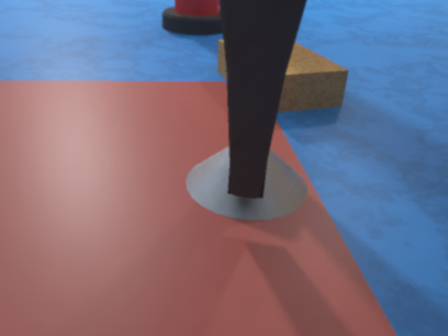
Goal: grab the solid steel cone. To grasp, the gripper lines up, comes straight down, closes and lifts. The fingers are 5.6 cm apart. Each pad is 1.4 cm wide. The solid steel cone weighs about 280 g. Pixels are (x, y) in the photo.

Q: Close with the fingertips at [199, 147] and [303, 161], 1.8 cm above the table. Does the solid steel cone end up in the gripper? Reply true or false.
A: false
